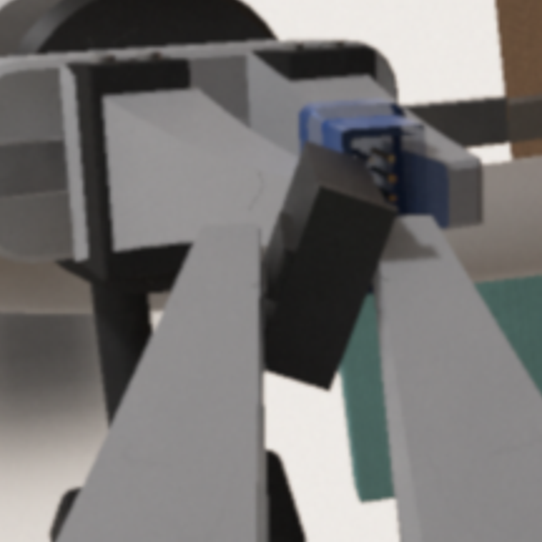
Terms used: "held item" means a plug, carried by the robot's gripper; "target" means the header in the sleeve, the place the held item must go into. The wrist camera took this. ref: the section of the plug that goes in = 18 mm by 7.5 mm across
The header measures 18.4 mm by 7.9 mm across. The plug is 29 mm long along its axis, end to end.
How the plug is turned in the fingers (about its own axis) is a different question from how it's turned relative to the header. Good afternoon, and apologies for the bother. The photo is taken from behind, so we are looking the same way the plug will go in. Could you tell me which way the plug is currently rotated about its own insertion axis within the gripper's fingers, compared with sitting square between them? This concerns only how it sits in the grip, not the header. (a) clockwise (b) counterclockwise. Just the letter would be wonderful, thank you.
a
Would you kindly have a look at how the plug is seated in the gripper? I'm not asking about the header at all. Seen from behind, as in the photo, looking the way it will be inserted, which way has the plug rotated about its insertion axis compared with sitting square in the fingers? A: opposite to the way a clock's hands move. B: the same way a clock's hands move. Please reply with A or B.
B
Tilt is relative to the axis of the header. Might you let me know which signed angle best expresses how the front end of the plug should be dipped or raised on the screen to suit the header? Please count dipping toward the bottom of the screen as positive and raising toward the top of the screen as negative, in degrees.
+3.7°
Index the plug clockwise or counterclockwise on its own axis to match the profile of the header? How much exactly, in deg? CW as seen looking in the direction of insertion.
Counterclockwise, 21.5°
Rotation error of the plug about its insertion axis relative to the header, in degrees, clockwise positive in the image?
+21.5
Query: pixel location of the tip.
(310, 218)
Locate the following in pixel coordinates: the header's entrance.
(386, 211)
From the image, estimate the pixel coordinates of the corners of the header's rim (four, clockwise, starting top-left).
(352, 139), (415, 134), (419, 280), (357, 286)
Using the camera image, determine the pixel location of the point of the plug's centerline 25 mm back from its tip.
(322, 277)
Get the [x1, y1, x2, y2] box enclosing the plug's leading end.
[257, 139, 364, 295]
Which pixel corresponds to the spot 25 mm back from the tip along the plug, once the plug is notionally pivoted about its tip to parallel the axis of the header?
(354, 261)
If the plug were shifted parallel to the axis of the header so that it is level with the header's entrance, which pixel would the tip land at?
(308, 216)
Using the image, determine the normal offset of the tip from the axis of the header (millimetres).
9.9 mm
